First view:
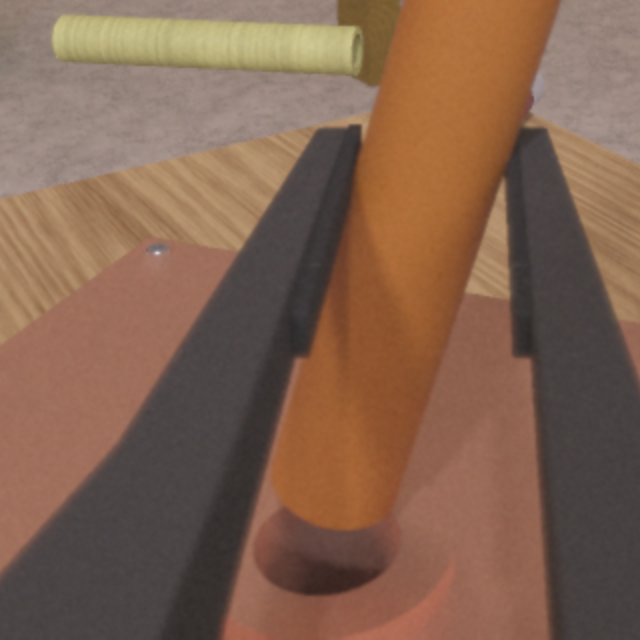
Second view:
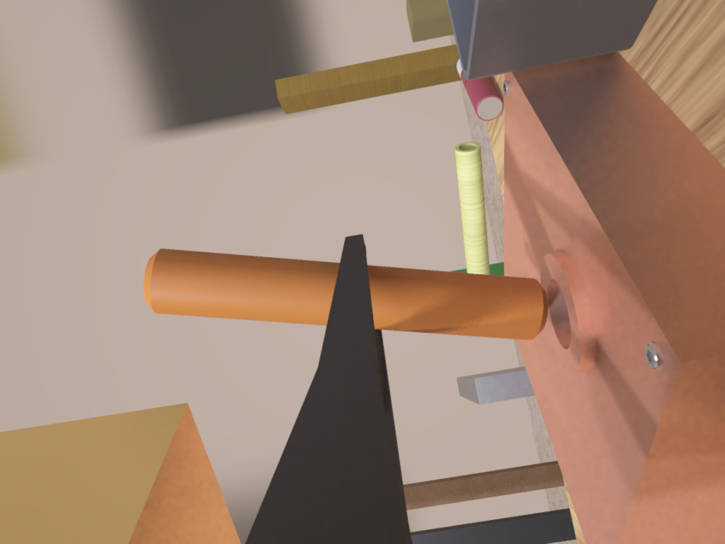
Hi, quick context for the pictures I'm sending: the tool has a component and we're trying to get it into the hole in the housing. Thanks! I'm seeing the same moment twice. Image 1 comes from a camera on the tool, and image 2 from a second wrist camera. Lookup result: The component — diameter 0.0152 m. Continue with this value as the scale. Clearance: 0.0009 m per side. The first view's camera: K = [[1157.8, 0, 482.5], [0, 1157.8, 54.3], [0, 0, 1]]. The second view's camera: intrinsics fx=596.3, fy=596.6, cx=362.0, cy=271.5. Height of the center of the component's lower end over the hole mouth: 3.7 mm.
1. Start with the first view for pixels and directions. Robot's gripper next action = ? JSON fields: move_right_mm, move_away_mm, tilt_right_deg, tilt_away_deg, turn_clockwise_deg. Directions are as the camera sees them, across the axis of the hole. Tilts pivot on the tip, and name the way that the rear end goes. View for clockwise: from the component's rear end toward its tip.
{"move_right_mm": -0.5, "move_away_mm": -3.3, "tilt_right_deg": -16, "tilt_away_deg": 4, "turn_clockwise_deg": 0}
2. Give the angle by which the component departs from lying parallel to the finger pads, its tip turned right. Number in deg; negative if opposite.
-16
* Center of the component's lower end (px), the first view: (330, 494)
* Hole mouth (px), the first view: (327, 541)
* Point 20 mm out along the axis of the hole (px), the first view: (320, 392)
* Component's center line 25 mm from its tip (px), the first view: (384, 317)
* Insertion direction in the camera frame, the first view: [0.00, 0.95, 0.31]
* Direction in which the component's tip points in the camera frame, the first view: [-0.28, 0.91, 0.31]
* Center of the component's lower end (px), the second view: (539, 309)
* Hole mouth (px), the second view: (558, 313)
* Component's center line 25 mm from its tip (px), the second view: (439, 302)
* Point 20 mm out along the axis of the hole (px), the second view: (475, 328)
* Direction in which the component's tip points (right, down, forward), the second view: [0.99, 0.08, 0.08]
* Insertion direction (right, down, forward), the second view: [0.98, -0.17, -0.06]
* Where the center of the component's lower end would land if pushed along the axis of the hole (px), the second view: (554, 307)
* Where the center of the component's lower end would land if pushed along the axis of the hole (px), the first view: (331, 521)
